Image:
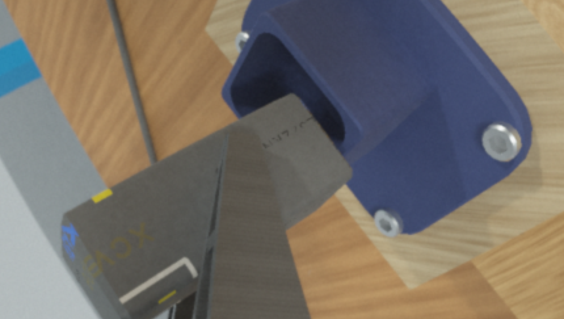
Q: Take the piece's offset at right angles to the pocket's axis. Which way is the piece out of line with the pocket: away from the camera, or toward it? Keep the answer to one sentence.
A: It is out of line toward the camera.
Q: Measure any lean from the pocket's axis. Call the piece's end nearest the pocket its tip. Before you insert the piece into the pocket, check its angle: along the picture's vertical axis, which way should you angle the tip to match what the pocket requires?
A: Up
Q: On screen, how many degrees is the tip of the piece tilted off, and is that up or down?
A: 2°, down
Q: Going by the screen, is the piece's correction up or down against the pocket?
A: The correction is up on the screen.
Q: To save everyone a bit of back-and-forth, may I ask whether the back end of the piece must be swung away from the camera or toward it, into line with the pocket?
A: Toward
